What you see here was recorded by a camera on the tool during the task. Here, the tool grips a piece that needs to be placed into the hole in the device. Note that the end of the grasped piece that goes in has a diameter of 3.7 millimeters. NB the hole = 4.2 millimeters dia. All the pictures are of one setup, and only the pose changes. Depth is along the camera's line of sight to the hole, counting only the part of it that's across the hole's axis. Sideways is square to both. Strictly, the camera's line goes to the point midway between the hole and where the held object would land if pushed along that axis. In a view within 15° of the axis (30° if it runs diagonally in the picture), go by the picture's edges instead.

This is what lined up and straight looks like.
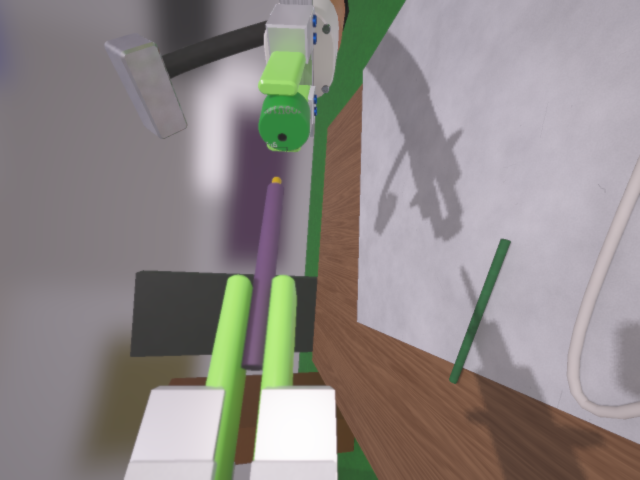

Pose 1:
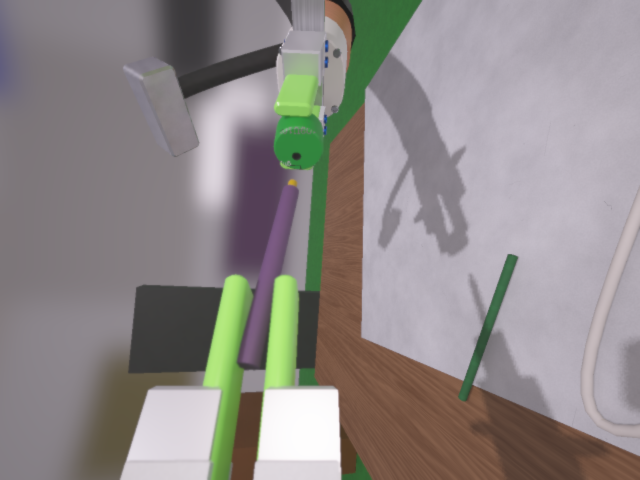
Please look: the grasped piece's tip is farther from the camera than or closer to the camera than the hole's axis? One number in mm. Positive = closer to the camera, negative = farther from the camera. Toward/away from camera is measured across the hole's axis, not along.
+6
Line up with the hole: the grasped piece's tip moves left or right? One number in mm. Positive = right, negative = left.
+1
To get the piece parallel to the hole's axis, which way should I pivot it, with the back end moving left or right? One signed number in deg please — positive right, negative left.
+6
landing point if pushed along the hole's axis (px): [296, 146]
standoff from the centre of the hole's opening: 27 mm

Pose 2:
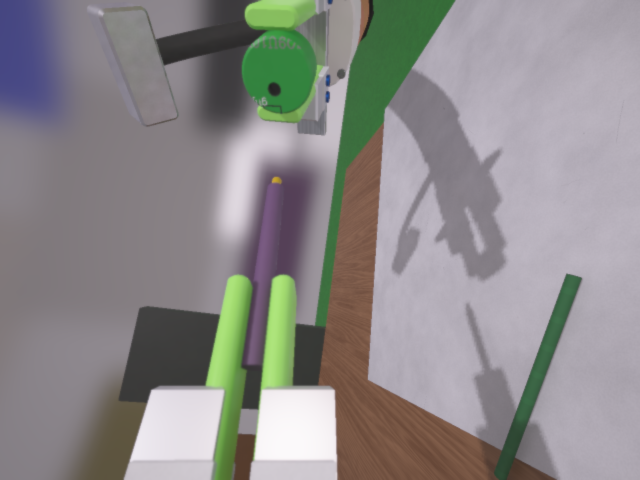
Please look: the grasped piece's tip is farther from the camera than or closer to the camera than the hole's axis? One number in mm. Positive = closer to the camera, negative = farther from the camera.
-32
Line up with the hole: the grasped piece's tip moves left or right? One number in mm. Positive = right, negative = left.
-14
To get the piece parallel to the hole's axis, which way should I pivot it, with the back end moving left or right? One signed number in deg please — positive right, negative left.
-8
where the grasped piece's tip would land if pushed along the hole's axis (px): [277, 177]
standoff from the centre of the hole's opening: 2 mm

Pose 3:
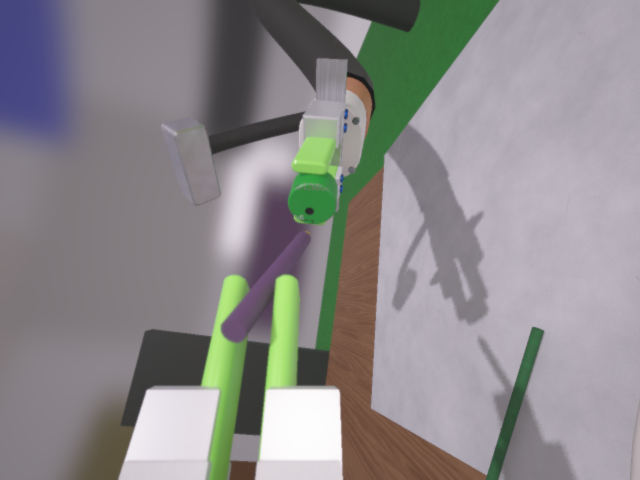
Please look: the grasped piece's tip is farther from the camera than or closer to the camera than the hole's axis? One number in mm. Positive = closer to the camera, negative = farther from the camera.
-4
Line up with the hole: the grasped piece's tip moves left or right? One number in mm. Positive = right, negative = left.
-1
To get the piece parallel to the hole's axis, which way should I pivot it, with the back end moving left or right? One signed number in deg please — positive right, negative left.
+10
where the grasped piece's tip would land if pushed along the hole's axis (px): [309, 218]
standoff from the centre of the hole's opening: 14 mm

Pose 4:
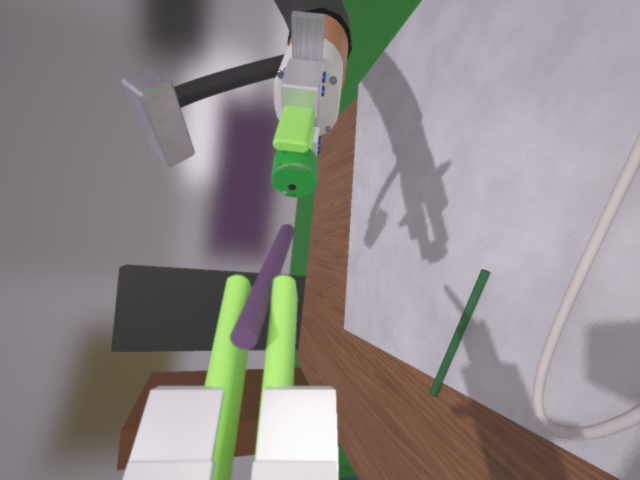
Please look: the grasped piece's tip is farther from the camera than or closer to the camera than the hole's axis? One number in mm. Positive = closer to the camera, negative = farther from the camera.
+1
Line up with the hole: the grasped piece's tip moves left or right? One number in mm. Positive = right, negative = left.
0
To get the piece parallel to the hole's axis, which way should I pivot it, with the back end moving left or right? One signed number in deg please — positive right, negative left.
+7
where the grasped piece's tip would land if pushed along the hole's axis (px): [292, 185]
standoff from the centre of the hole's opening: 27 mm

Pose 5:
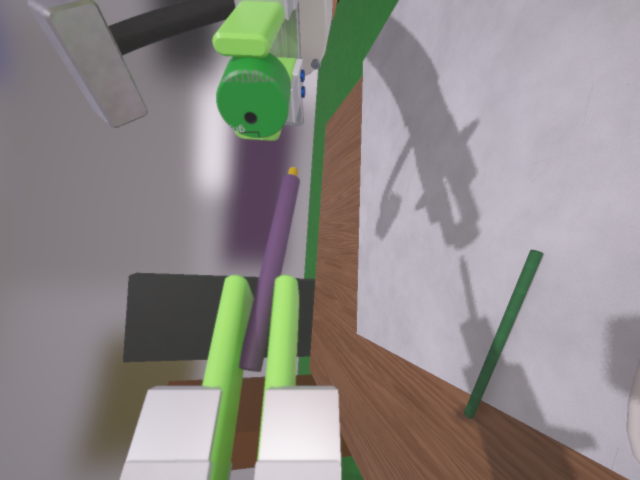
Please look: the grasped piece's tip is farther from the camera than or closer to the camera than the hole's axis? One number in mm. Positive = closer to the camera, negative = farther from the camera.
-18
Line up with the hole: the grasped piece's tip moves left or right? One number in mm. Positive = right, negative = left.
-18
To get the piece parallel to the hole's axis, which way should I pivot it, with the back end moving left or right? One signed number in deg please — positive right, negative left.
+5
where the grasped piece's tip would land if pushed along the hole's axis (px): [293, 168]
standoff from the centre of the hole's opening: 1 mm

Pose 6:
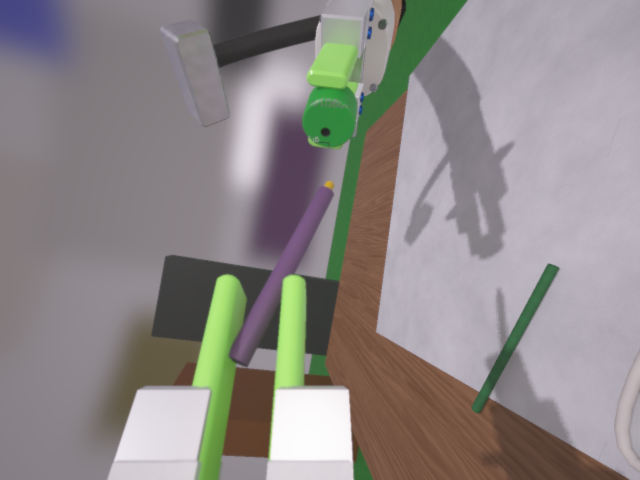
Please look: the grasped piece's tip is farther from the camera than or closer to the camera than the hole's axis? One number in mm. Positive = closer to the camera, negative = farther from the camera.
-4
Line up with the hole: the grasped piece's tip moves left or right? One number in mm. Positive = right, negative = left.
-6
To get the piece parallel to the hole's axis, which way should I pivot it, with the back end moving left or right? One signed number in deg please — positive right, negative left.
+13
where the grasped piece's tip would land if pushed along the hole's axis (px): [337, 142]
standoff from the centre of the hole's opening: 29 mm
